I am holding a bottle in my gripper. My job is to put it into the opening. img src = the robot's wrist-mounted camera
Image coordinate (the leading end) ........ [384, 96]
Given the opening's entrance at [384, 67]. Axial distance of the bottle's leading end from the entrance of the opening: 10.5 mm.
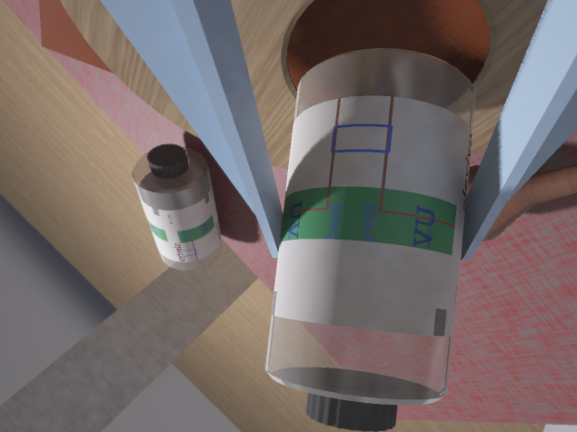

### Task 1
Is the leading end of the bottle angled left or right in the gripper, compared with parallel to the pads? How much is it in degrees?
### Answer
5° right

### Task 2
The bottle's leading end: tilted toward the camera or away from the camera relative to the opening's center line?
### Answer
Toward

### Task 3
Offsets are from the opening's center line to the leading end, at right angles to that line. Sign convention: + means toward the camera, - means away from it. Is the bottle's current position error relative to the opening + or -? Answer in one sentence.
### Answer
The error is -.

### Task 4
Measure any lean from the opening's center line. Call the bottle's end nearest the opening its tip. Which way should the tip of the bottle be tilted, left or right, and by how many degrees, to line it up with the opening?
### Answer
Left, 6 degrees

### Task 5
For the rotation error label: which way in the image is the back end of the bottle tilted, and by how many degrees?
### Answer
Left, 6°

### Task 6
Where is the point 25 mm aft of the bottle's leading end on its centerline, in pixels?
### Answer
[377, 164]

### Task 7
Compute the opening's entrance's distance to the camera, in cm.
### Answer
17.5 cm

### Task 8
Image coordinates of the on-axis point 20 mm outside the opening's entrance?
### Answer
[384, 113]

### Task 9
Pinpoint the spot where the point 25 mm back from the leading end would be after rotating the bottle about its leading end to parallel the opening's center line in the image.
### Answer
[384, 156]

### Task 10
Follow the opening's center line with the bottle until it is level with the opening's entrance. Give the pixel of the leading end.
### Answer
[384, 73]
